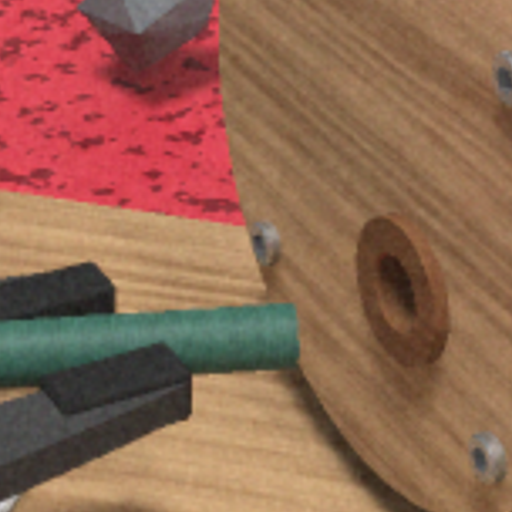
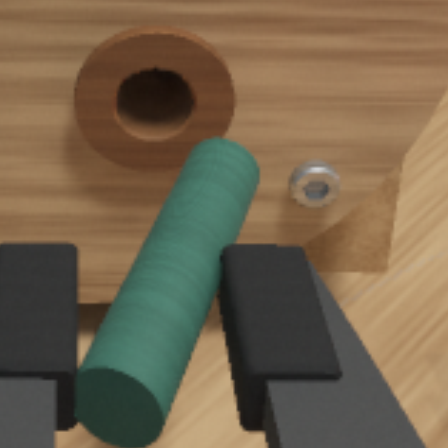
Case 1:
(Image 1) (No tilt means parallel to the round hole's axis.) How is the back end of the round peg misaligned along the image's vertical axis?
Tilted up

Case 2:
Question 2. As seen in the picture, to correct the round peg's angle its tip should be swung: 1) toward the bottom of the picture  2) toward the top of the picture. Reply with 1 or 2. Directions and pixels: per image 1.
2

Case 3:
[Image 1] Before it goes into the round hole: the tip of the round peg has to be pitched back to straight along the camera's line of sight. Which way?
Away from the lens

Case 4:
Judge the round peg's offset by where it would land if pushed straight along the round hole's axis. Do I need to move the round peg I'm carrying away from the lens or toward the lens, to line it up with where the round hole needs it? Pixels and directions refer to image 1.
I need to move it away from the lens.

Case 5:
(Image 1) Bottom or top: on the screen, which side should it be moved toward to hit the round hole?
top

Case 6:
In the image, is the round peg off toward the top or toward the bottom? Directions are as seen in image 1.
Bottom
